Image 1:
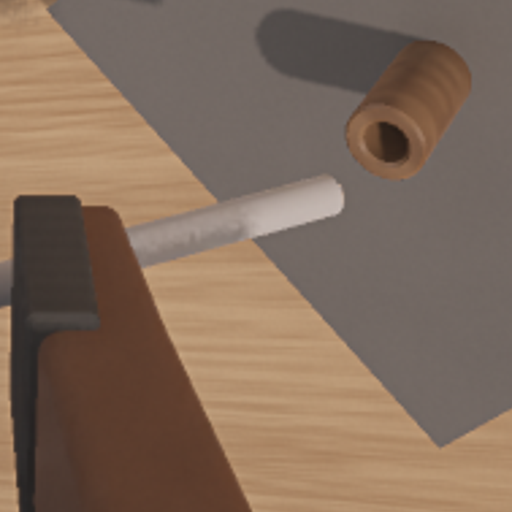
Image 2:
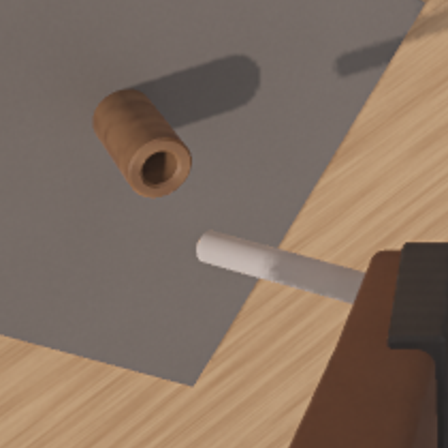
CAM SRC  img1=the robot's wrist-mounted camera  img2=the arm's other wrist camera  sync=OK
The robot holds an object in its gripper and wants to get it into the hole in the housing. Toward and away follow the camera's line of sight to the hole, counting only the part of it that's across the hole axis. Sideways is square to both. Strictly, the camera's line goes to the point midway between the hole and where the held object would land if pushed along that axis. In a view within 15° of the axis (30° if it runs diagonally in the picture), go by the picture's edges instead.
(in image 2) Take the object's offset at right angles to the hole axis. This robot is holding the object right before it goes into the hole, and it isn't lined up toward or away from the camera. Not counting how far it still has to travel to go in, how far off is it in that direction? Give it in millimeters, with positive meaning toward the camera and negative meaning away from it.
-2.8 mm
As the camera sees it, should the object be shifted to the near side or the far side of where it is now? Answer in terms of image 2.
the near side
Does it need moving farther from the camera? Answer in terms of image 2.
No.
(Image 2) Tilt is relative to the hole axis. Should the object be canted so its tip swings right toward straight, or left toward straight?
Right
